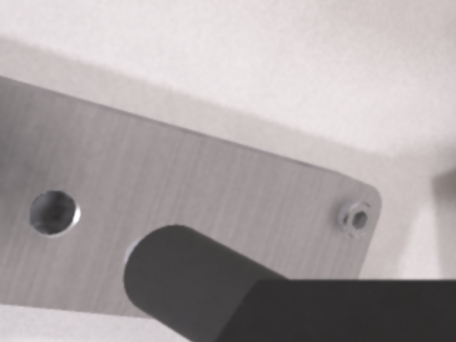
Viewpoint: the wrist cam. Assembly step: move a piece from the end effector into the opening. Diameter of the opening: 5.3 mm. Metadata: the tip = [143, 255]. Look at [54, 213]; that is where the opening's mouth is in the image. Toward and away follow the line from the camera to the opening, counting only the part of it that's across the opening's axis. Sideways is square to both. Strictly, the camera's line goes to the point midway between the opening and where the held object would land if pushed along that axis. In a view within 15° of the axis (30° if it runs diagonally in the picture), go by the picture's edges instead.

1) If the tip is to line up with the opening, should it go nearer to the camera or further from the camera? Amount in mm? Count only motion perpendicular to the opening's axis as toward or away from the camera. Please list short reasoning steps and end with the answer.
Tip at [143, 255], opening at [54, 213]
Gap along the axis ≈ 13.6 mm
Pushed straight in, it lands at [81, 220]
Its miss has a component of 26.0 px further from the camera
Scale that way ≈ 7.85 px/mm
Offset = 26.0 / 7.85 = 3.3 mm
So: 3.3 mm nearer
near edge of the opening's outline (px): [35, 202]
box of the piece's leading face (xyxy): [123, 235, 163, 275]
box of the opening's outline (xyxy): [31, 191, 77, 235]
